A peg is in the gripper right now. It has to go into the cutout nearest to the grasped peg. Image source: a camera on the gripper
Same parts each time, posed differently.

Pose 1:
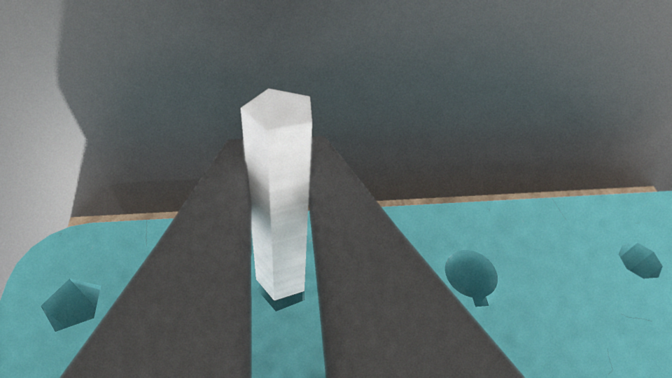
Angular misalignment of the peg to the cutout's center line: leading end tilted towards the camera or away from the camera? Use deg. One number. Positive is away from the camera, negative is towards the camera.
-8
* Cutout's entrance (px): [283, 287]
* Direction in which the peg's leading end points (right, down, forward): [-0.08, 0.71, 0.70]

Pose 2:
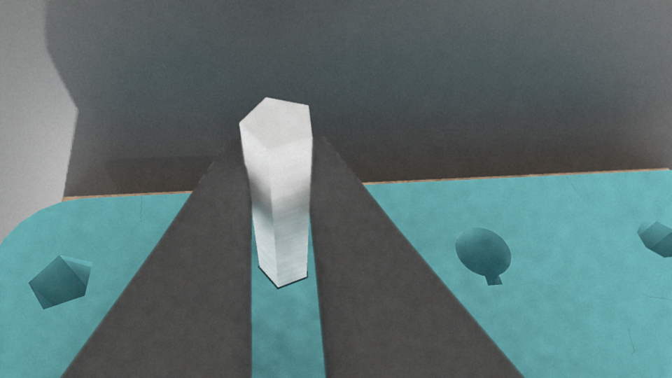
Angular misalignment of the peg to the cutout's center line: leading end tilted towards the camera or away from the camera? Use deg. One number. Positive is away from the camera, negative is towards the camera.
0
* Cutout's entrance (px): [285, 264]
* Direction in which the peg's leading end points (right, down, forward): [-0.07, 0.60, 0.79]

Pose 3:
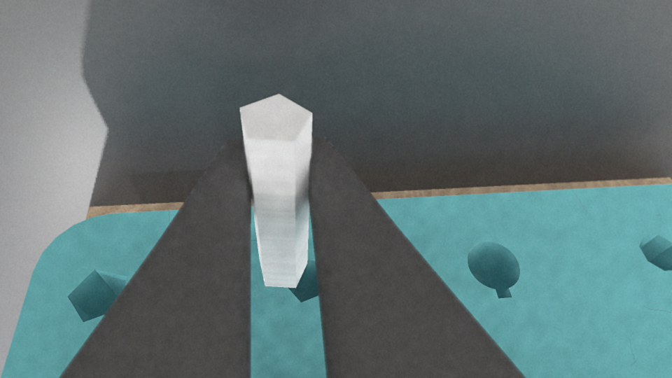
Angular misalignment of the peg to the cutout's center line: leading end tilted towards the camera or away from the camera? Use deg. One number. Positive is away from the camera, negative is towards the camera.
-4
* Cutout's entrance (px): [307, 278]
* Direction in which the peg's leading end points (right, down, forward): [-0.07, 0.63, 0.77]

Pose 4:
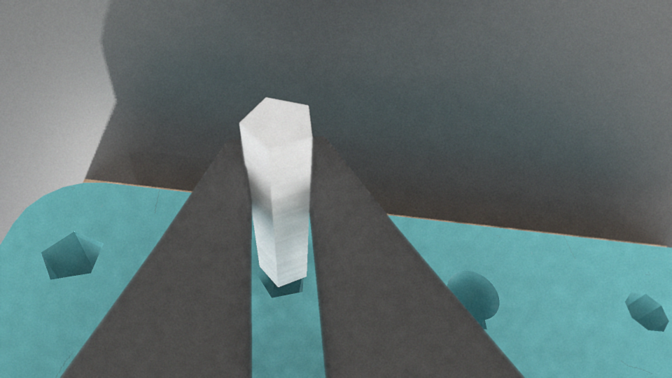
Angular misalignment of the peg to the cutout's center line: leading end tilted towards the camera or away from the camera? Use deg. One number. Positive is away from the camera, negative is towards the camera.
3
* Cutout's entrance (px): [282, 275]
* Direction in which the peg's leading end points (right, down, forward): [-0.07, 0.60, 0.79]
